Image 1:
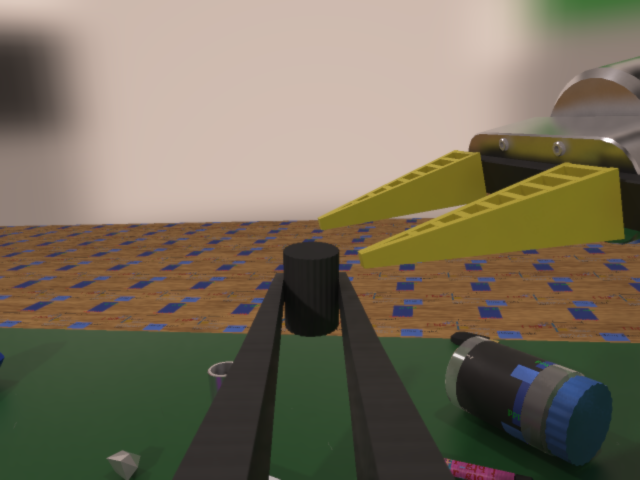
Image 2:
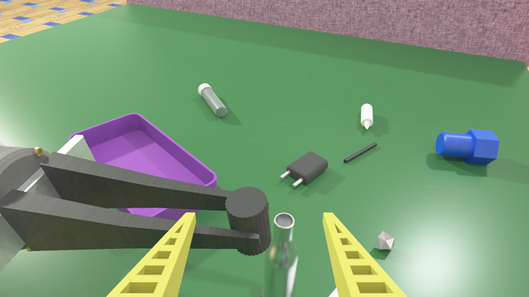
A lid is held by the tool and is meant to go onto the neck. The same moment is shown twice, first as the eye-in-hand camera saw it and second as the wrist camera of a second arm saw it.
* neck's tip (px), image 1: [224, 368]
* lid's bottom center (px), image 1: [311, 324]
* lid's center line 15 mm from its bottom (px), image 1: [311, 285]
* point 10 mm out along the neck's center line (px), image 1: [222, 344]
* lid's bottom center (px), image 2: [252, 239]
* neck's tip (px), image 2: [284, 220]
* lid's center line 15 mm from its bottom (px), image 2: [249, 220]
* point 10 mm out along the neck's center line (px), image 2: [285, 208]
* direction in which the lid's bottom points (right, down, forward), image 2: [0.08, 0.79, 0.61]
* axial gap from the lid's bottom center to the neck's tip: 0.0208 m
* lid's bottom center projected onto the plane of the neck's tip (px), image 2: [252, 264]
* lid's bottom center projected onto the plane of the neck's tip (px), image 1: [315, 378]

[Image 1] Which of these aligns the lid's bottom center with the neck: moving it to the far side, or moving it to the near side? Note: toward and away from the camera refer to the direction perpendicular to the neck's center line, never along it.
far side

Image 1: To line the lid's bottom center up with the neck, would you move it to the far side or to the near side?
far side

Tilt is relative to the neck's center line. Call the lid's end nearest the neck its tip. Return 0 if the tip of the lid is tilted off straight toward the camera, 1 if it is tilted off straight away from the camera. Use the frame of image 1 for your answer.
1

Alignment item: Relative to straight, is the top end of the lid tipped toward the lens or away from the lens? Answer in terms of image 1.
The top end is tipped 6° toward the lens.

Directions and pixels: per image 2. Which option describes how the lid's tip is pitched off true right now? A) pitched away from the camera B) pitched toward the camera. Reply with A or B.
A

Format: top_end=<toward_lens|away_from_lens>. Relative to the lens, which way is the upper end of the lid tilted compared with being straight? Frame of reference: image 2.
top_end=toward_lens
